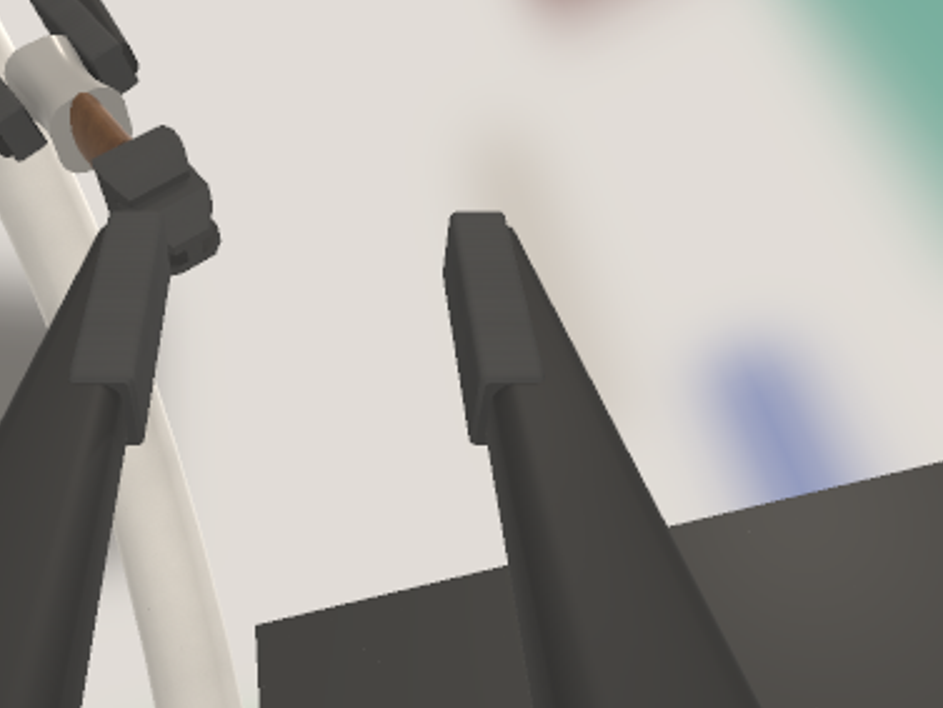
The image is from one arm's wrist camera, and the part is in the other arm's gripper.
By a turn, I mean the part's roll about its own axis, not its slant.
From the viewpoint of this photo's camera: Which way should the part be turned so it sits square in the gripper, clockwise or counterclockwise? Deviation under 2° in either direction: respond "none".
counterclockwise
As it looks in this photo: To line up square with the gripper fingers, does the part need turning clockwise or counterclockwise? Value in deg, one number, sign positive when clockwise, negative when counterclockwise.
-10
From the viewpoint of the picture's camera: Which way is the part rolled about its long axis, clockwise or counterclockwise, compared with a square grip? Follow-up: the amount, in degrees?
clockwise, 10°
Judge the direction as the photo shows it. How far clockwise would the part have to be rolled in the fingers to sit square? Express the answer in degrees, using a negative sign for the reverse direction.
-10
